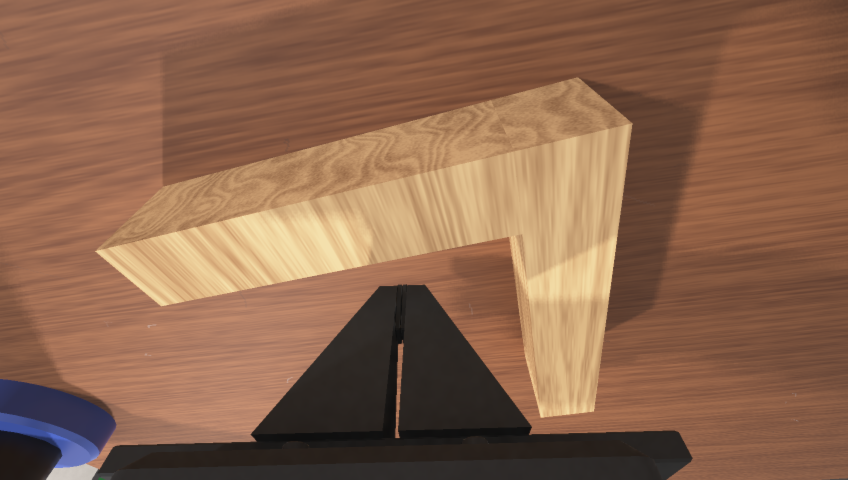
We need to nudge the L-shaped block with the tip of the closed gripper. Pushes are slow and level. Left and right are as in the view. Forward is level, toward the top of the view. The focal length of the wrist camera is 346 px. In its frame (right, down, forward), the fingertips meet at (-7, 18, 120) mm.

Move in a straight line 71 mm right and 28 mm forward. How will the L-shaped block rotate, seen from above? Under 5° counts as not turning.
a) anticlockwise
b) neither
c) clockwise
b

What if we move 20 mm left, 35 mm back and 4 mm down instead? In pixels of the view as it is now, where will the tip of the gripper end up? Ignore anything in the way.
(358, 339)

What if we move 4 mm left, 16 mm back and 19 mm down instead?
(395, 282)

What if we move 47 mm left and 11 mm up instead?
(257, 319)
